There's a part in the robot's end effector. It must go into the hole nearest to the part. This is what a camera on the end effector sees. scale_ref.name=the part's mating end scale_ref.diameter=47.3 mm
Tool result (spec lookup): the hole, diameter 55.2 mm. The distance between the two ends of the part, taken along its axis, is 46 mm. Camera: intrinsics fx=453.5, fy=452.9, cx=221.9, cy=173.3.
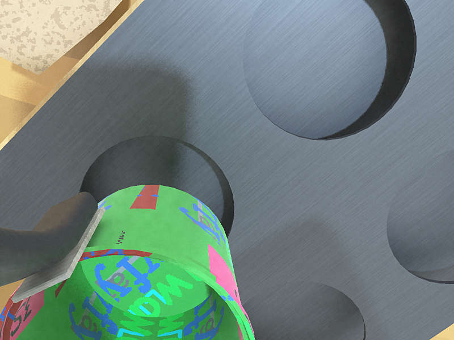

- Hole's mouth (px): (156, 210)
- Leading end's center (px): (153, 255)
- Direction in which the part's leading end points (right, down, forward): [-0.02, -0.34, 0.94]
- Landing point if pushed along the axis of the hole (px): (161, 223)
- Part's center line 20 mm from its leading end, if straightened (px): (144, 292)
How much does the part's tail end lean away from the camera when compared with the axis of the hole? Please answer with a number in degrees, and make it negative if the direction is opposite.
0.0
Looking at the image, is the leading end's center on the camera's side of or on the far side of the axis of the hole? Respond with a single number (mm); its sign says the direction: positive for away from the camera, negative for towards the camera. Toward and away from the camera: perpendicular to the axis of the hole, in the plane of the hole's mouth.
4.5
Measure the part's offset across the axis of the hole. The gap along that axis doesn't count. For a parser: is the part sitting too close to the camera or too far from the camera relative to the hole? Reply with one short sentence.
It is too far from the camera.
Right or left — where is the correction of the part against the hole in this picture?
Left
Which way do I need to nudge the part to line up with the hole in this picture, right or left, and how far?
Left, 2.7 mm
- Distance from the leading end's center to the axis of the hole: 5.2 mm
